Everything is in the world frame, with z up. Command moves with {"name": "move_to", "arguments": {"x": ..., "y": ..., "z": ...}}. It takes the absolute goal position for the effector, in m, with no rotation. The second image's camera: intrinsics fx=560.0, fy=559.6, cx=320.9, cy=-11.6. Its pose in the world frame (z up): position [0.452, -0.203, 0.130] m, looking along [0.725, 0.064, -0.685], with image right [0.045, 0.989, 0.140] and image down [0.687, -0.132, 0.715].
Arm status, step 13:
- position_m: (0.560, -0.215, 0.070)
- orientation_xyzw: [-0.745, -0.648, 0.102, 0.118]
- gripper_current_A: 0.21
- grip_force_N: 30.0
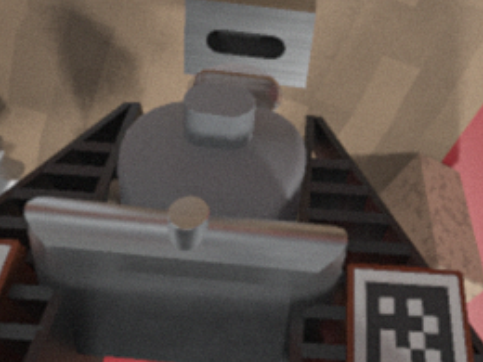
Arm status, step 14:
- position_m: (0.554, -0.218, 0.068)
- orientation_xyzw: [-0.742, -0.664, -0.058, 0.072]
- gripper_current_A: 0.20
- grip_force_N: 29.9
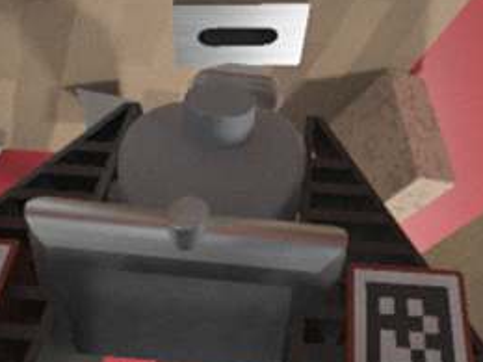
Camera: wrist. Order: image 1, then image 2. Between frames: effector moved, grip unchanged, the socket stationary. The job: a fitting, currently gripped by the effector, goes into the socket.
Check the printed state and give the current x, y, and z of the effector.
(0.554, -0.218, 0.068)
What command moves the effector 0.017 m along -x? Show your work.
Now at (0.554, -0.218, 0.068)
Move by (-0.017, 0.000, 0.000)
x: 0.554 - 0.017 = 0.537
y: -0.218 + 0.000 = -0.218
z: 0.068 + 0.000 = 0.068
Answer: {"name": "move_to", "arguments": {"x": 0.537, "y": -0.218, "z": 0.068}}
